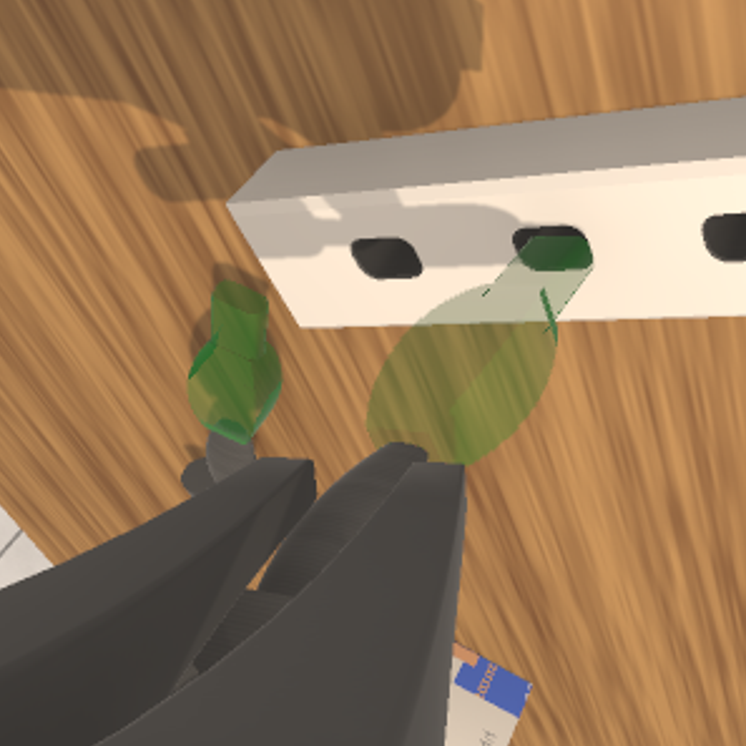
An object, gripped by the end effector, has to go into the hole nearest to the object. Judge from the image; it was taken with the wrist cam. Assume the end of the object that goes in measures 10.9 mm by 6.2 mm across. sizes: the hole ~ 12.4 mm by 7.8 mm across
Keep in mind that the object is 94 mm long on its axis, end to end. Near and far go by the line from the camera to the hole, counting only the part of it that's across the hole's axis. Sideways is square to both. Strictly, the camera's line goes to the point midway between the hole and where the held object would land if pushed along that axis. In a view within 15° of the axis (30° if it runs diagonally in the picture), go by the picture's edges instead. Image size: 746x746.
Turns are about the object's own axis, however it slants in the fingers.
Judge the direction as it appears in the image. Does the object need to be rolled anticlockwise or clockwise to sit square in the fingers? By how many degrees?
Clockwise, 12.6°
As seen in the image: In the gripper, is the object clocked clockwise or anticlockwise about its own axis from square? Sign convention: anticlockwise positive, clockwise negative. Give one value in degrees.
12.6
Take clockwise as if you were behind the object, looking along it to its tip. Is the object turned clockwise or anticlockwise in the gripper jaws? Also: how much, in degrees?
Anticlockwise, 12.6°
